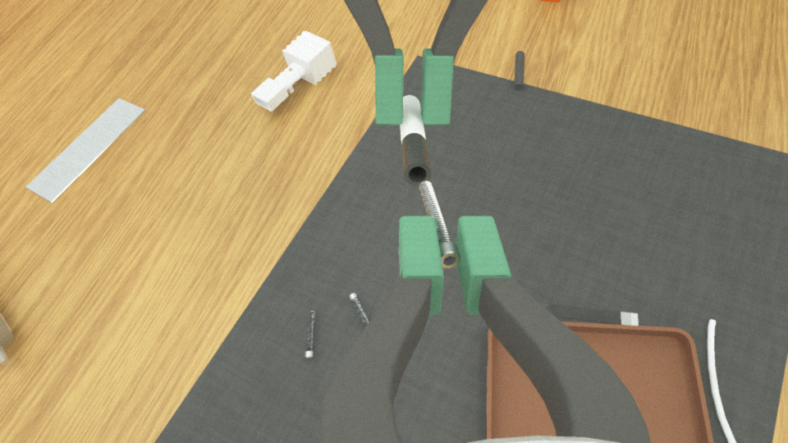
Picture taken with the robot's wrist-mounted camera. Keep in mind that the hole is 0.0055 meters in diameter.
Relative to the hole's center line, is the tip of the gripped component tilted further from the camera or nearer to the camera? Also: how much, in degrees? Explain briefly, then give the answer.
If it were straight, the gripped component would be seen about 32° from end-on
It's seen about 40° from end-on
Its back end leans 40 - 32 = 8° further from the camera, so its tip points nearer to the camera
So: nearer, 8°

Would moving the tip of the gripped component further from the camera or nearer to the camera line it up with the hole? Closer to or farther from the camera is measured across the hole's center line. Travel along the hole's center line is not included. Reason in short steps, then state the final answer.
Tip at (425, 185), hole at (417, 174)
Gap along the axis ≈ 4.5 mm
Pushed straight in, it lands at (424, 178)
Its miss has a component of 4.7 px further from the camera
Scale that way ≈ 2.82 px/mm
Offset = 4.7 / 2.82 = 1.7 mm
So: nearer

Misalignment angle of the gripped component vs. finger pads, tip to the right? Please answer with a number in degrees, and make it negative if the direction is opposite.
-7

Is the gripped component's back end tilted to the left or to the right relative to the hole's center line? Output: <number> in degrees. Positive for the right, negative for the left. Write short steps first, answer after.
Tip at (425, 185)
30 mm back along its center line: (448, 256)
If it were straight, that would be at (434, 247)
The difference has a component of 12.7 px to the right
At about 3.93 px/mm, that's 12.7 / 3.93 = 3.2 mm
Its back end leans asin(3.2 / 30) = 6° that way, so its tip points to the left
So: 6

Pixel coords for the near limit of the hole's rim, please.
(416, 166)

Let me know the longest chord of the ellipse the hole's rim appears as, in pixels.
18 px

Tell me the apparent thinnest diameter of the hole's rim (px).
15 px

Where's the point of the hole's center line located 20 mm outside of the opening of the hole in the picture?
(421, 211)

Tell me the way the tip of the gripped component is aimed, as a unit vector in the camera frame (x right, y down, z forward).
[-0.15, -0.65, 0.74]

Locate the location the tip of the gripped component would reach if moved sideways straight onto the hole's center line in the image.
(418, 182)
